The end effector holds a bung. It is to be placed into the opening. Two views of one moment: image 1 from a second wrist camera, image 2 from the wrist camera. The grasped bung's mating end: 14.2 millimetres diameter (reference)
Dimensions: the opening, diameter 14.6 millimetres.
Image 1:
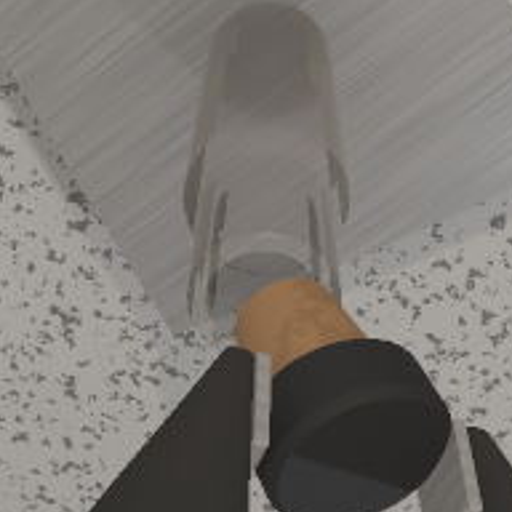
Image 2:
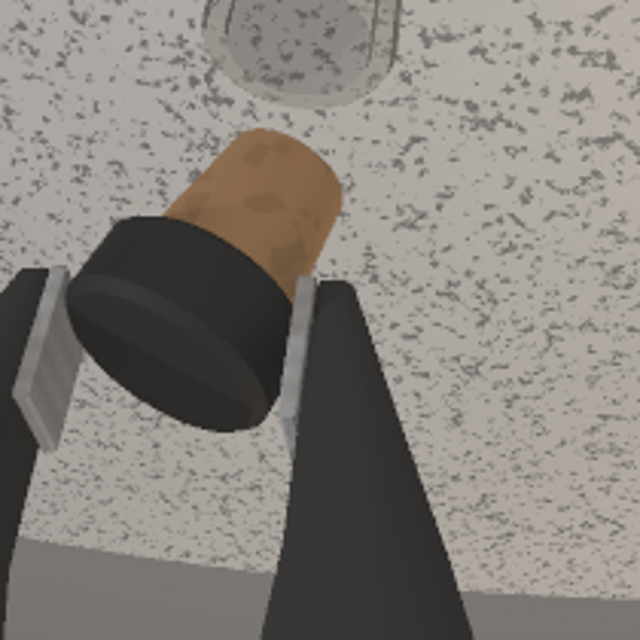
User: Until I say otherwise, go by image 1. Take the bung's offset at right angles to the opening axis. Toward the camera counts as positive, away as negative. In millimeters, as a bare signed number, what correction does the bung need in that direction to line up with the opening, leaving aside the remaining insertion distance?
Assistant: -5.3
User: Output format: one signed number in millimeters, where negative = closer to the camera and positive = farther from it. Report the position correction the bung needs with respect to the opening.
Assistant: 5.3
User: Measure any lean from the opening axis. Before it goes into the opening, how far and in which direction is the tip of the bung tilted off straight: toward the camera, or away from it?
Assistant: 9° toward the camera
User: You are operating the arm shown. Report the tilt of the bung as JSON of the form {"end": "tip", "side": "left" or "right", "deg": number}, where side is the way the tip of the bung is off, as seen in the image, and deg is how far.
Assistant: {"end": "tip", "side": "left", "deg": 19}
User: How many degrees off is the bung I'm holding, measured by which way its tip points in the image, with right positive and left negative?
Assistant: -19°
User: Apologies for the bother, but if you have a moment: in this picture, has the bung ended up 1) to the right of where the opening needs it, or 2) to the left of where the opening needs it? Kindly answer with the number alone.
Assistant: 1
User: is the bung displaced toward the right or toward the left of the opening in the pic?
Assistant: toward the right
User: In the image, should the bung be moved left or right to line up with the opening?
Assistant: Left
